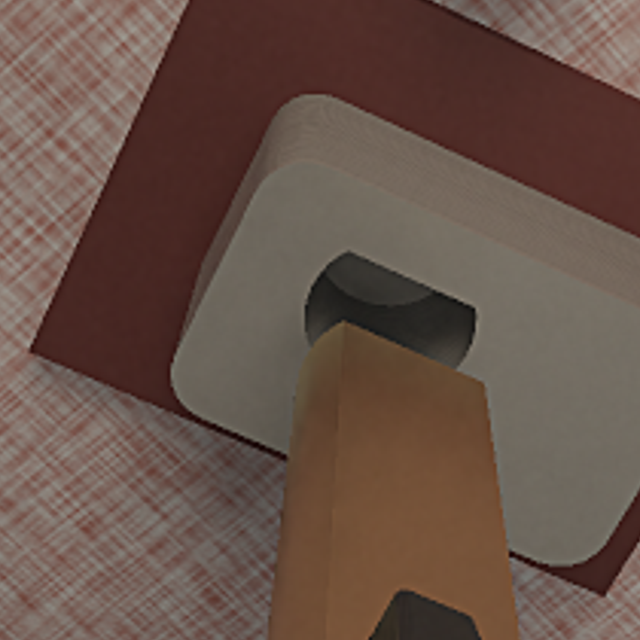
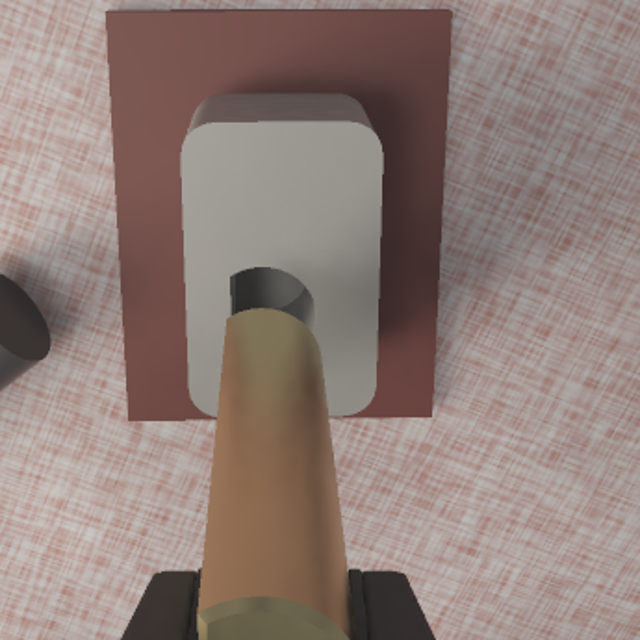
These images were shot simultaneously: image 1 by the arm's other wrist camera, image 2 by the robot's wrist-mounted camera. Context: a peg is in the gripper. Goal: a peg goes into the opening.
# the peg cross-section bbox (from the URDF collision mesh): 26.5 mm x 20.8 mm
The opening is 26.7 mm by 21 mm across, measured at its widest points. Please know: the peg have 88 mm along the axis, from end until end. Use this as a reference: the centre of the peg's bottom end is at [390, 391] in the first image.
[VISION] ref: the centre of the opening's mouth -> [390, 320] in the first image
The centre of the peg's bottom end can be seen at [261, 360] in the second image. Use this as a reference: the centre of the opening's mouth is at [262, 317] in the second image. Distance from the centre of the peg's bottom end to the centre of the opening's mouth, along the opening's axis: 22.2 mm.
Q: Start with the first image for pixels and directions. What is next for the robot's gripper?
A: It's lined up and straight, so push it straight in.
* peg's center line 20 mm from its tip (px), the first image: [391, 470]
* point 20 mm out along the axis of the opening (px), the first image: [390, 383]
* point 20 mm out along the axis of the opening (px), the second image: [261, 356]
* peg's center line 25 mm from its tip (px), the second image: [261, 421]
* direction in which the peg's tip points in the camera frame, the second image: [-0.03, -0.28, 0.96]
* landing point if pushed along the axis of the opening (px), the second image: [262, 317]
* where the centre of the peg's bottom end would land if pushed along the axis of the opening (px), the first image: [390, 320]
